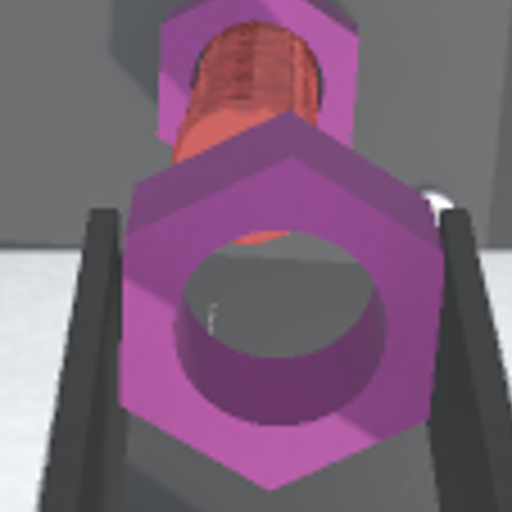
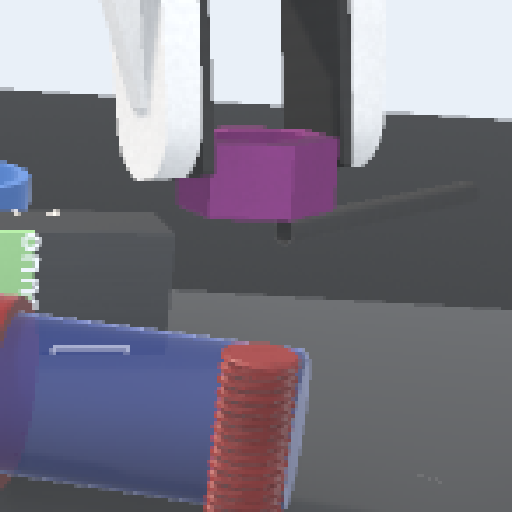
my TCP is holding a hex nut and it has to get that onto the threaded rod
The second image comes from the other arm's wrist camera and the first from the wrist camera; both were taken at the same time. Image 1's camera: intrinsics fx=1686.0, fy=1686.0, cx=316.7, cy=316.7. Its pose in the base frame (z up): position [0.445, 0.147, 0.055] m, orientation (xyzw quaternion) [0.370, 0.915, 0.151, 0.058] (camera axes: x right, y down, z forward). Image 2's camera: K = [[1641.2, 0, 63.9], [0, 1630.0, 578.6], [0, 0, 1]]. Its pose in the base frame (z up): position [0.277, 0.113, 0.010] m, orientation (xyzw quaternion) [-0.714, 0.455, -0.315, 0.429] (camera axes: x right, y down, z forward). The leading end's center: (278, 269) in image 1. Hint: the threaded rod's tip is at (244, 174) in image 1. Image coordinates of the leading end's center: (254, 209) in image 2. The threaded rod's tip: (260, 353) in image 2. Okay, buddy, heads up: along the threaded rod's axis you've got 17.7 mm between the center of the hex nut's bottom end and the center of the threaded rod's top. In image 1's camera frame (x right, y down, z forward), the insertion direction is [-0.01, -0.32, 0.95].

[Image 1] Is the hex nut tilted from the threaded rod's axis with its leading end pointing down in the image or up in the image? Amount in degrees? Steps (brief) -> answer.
Leading end at (278, 269)
10 mm back along its center line: (280, 343)
If it were straight, that would be at (274, 328)
The difference has a component of 15.1 px down in the image
At about 18.97 px/mm, that's 15.1 / 18.97 = 0.8 mm
Its tail end leans asin(0.8 / 10) = 5° that way, so its leading end points up in the image
Answer: Up, 5°
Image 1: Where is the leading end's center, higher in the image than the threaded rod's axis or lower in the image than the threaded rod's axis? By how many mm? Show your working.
Leading end at (278, 269), threaded rod at (244, 174)
Gap along the axis ≈ 17.7 mm
Pushed straight on, it lands at (282, 189)
Its miss has a component of 15.3 px down in the image
Scale that way ≈ 14.94 px/mm
Offset = 15.3 / 14.94 = 1.0 mm
Answer: Lower, 1.0 mm
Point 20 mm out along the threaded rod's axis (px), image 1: (231, 263)
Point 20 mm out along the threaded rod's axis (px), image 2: (279, 191)
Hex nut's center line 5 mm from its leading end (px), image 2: (256, 166)
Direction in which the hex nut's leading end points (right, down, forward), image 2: [0.00, 0.93, 0.38]
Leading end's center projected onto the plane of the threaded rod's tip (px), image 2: (239, 352)
